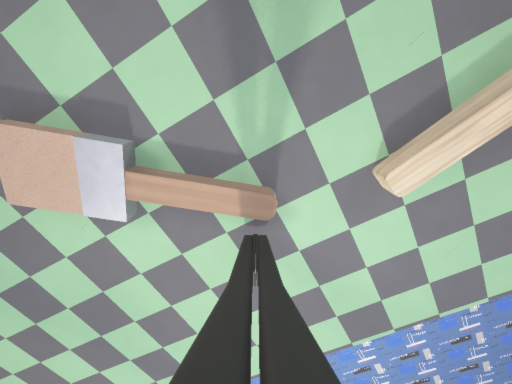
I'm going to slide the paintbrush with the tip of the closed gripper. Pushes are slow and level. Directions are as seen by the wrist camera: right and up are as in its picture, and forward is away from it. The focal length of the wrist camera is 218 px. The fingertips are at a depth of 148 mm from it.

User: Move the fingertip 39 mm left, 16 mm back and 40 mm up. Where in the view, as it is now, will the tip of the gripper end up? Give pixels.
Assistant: (191, 180)

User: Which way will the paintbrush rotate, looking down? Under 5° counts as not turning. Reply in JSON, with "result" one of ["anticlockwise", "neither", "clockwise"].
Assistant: {"result": "anticlockwise"}

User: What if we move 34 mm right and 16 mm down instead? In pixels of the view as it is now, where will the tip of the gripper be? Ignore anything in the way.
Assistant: (305, 263)

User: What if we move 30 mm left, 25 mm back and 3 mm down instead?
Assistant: (201, 256)
